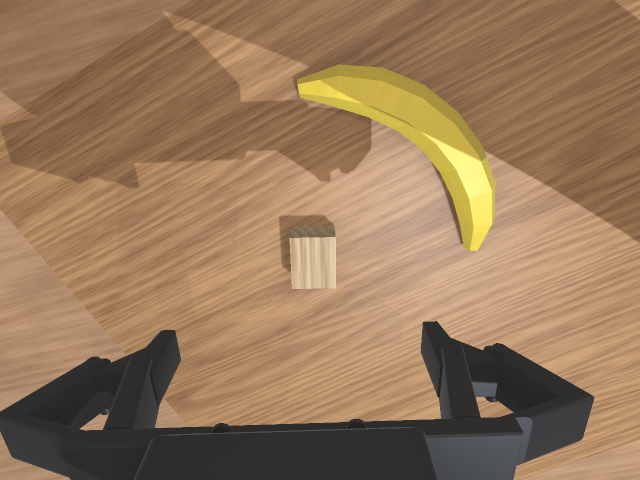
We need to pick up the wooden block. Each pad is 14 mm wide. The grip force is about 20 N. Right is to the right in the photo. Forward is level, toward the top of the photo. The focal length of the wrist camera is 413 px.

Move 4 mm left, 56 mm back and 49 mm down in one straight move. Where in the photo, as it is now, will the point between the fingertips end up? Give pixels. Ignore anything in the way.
(298, 372)

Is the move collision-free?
Yes.

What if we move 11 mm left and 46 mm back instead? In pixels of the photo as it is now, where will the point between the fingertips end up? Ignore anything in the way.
(275, 430)

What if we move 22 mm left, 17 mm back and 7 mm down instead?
(249, 364)
